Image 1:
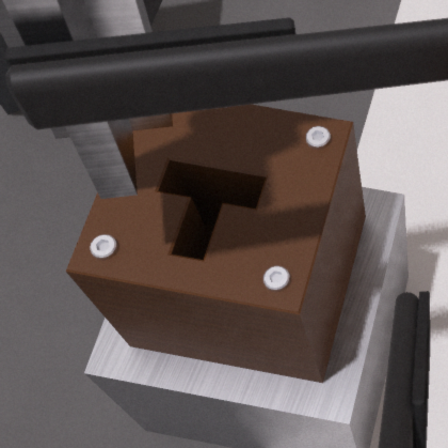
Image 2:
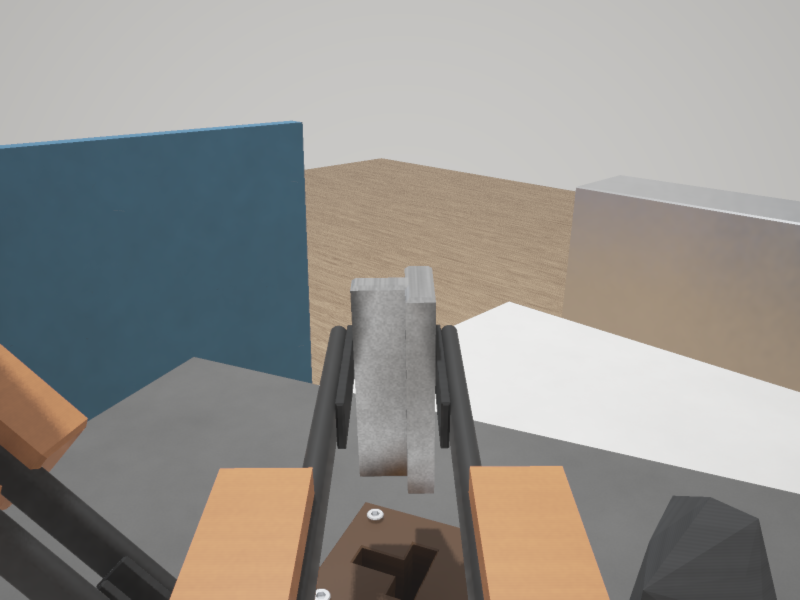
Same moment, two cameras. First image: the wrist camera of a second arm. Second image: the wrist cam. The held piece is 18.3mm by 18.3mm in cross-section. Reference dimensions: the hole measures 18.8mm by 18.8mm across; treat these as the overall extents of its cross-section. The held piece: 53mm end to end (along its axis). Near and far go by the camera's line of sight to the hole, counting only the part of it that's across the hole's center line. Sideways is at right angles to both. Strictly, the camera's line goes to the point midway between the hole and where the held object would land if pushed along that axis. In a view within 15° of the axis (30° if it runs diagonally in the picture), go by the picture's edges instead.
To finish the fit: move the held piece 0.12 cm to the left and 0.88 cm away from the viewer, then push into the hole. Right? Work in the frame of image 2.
No. That move goes the wrong way. Swing the held piece's top 5 deg away from the viewer, pivoting on its lower end. Roll it 22 deg clockwise, as seen from its top. Shift the held piece 0.12 cm to the left and 0.88 cm toward the viewer. Then push it straight in.

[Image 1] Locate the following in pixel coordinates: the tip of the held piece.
(117, 150)

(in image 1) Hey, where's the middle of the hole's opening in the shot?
(202, 210)

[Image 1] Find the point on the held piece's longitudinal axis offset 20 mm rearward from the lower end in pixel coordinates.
(87, 77)

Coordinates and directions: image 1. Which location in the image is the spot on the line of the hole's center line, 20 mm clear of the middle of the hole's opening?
(175, 153)

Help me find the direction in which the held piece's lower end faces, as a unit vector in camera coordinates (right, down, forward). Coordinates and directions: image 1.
[-0.11, 0.41, 0.90]

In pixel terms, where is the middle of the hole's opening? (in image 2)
(390, 564)

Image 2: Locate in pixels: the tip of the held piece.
(396, 471)

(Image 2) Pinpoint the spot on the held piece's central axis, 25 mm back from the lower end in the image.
(394, 389)

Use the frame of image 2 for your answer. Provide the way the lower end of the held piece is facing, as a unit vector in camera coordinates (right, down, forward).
[0.01, 0.90, 0.44]

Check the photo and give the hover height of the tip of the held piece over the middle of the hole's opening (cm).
2.17

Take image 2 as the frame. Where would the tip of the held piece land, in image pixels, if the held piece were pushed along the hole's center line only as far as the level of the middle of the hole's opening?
(395, 540)

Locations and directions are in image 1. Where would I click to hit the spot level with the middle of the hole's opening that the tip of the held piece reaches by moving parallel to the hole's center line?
(153, 213)

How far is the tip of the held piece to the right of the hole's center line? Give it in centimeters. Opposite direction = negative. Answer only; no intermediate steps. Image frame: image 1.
-0.80

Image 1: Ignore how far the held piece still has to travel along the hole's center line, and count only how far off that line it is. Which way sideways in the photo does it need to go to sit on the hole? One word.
right
